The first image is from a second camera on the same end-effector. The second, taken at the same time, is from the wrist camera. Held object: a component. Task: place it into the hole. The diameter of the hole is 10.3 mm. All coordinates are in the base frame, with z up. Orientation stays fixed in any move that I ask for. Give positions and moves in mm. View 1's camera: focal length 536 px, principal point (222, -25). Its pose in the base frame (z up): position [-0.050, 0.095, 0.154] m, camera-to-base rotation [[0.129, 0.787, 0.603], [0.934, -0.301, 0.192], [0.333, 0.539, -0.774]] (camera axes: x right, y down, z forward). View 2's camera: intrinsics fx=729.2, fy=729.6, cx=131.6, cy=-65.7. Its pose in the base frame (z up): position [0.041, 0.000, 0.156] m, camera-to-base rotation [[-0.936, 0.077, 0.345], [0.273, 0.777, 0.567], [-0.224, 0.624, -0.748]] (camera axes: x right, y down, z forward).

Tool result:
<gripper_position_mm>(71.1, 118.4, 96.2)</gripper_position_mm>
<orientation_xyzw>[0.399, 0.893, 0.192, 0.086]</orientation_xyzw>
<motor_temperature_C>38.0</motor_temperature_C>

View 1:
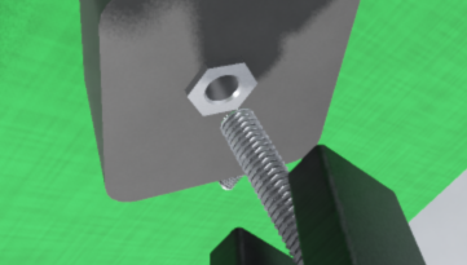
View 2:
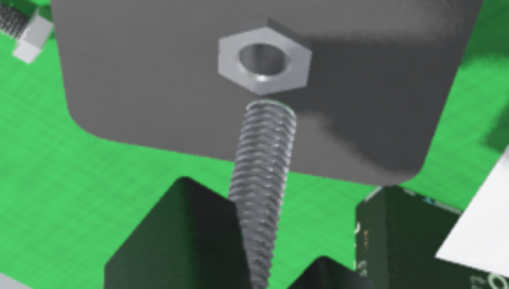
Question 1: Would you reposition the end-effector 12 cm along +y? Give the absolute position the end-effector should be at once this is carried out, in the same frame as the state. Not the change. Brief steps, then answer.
Now at (71.1, 118.4, 96.2)
Move by (0.0, 120.0, 0.0)
x: 71.1 + 0.0 = 71.1
y: 118.4 + 120.0 = 238.4
z: 96.2 + 0.0 = 96.2
So: (71.1, 238.4, 96.2)
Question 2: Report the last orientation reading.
[0.399, 0.893, 0.192, 0.086]
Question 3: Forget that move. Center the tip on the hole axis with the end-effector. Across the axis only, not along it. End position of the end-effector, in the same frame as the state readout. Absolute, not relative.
(74.1, 119.2, 96.2)
